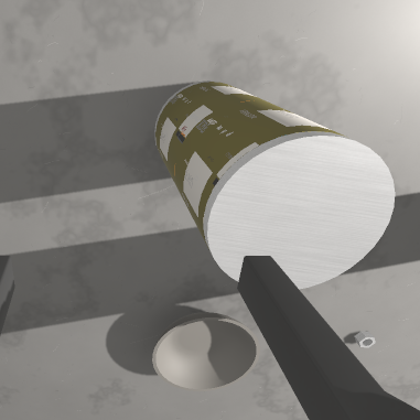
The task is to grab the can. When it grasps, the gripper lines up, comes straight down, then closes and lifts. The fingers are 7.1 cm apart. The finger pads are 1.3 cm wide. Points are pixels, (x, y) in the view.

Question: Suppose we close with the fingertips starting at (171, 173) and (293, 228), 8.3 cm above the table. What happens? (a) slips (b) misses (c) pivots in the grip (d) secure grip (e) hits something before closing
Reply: d
